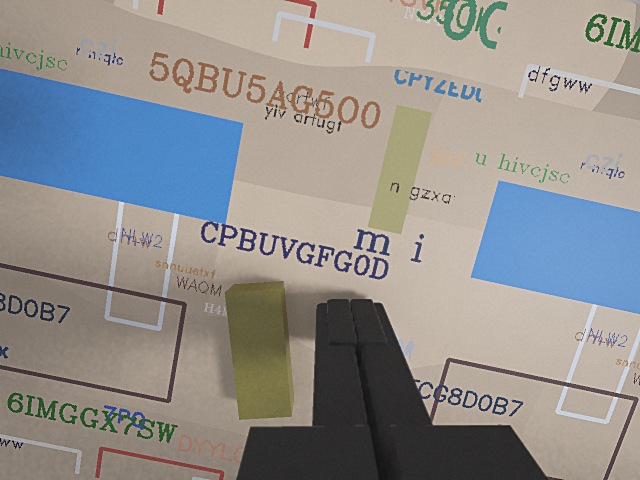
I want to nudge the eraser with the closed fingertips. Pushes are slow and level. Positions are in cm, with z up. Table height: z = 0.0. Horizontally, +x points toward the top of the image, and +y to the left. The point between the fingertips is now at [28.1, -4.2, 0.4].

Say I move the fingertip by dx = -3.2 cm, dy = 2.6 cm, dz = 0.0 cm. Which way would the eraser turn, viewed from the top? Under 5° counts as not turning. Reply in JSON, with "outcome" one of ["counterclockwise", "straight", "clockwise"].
{"outcome": "clockwise"}

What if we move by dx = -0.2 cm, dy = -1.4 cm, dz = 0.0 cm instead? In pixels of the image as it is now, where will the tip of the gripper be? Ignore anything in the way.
[386, 328]

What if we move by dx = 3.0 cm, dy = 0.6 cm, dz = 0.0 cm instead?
[335, 247]

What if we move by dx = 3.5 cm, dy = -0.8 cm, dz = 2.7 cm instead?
[386, 245]

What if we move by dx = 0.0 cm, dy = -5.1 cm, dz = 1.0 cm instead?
[494, 334]

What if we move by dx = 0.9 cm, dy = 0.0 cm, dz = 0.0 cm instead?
[349, 301]
